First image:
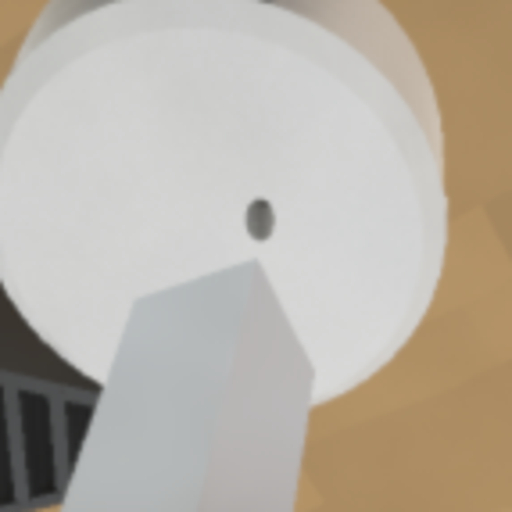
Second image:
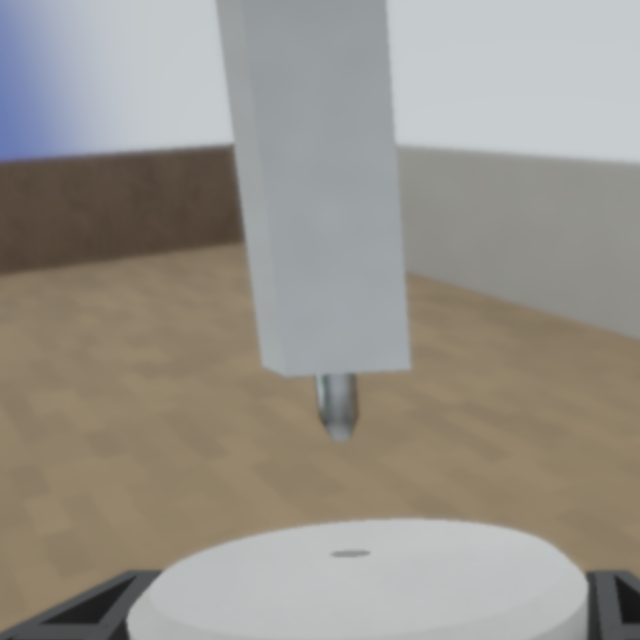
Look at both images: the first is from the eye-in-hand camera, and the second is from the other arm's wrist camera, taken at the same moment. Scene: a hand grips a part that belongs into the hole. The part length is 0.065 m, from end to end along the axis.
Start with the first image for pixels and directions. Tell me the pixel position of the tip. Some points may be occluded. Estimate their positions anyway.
(237, 292)
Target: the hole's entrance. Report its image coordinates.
(260, 220)
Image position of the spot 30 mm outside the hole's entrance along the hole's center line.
(227, 436)
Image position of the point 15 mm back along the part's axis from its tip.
(209, 404)
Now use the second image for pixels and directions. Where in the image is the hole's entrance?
(349, 553)
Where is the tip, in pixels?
(341, 439)
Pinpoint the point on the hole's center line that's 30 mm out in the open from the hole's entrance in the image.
(318, 204)
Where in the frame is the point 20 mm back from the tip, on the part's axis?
(317, 189)
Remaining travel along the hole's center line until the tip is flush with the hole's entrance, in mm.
11 mm
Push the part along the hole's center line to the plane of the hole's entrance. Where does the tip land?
(352, 556)
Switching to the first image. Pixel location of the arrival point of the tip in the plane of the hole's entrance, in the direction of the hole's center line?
(248, 223)
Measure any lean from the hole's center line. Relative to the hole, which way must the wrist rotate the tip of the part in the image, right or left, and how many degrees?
Left, 2.6 degrees
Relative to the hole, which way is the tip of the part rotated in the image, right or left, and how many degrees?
Right, 2.6 degrees
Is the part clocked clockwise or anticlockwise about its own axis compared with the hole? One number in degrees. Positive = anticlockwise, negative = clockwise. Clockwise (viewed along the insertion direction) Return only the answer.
+26.2
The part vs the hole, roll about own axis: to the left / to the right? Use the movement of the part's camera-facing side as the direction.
Left
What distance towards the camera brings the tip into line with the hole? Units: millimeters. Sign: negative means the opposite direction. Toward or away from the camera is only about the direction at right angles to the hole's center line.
+1
